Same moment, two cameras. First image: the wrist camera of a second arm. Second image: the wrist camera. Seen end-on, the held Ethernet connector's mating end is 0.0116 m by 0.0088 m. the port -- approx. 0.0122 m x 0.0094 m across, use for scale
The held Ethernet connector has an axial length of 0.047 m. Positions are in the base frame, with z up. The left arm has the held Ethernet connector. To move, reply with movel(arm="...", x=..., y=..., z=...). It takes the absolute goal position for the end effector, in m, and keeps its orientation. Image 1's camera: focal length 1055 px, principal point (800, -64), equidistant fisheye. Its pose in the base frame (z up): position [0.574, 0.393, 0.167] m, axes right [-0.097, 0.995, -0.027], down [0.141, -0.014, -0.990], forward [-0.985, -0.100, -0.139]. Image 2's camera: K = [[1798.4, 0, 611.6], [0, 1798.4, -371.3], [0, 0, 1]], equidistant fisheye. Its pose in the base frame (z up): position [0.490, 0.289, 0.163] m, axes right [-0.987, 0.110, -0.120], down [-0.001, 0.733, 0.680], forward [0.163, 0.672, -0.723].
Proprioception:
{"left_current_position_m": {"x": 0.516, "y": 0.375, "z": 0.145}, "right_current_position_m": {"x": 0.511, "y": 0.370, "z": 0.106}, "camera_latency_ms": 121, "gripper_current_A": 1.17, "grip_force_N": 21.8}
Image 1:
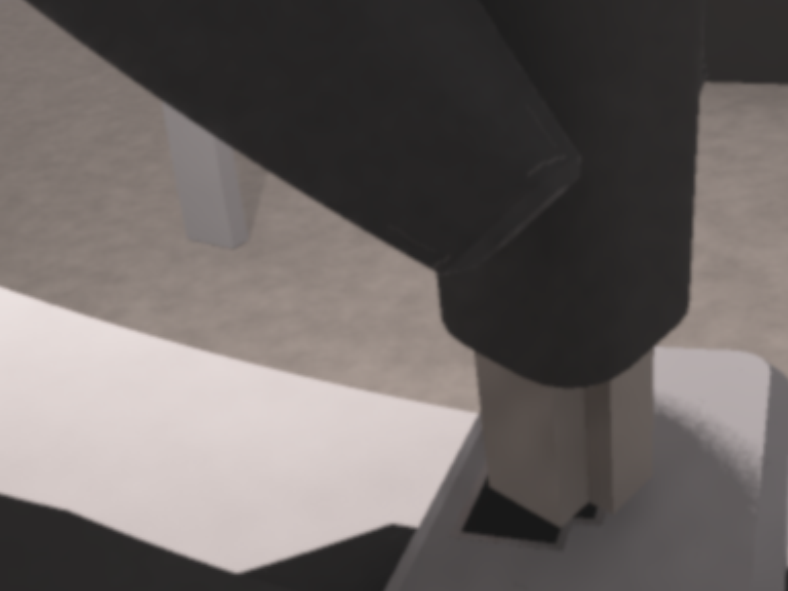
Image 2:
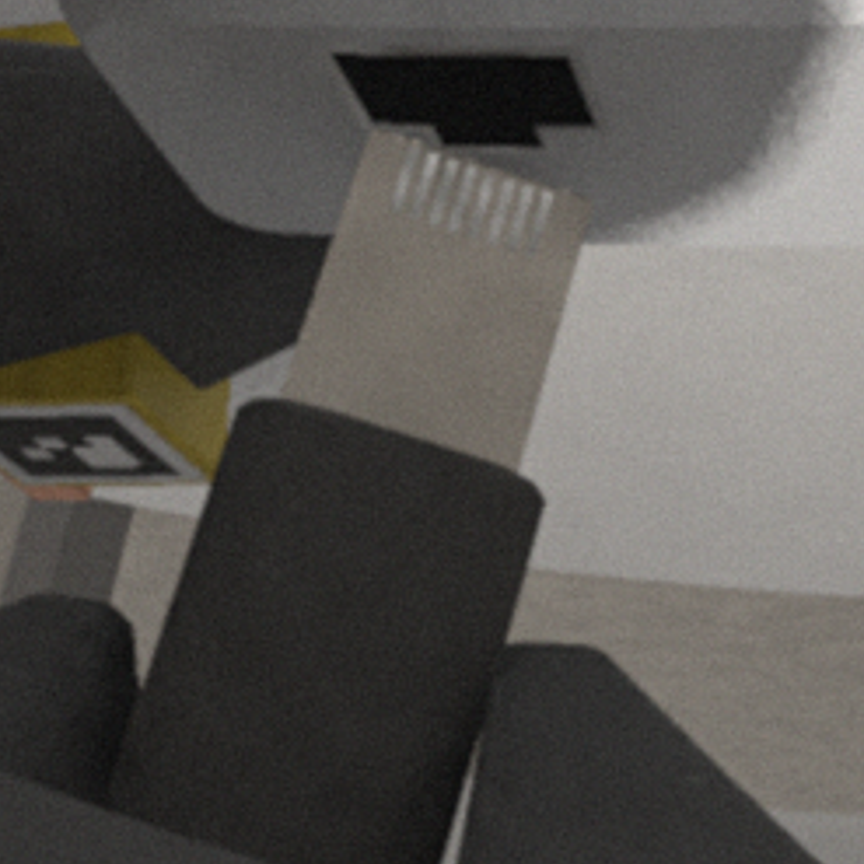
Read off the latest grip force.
21.8 N
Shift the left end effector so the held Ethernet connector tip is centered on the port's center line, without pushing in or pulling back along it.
movel(arm="left", x=0.516, y=0.371, z=0.145)
